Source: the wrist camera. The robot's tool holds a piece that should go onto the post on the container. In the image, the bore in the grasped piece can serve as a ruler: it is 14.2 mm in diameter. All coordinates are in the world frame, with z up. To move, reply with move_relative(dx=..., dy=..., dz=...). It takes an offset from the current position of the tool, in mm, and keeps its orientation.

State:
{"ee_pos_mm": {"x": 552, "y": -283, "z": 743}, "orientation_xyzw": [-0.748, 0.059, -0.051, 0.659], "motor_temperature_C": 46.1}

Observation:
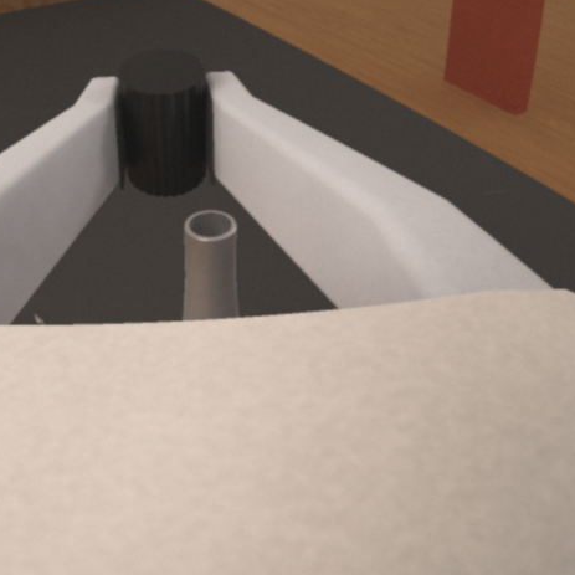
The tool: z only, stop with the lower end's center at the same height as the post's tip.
move_relative(dx=0, dy=0, dz=-17)
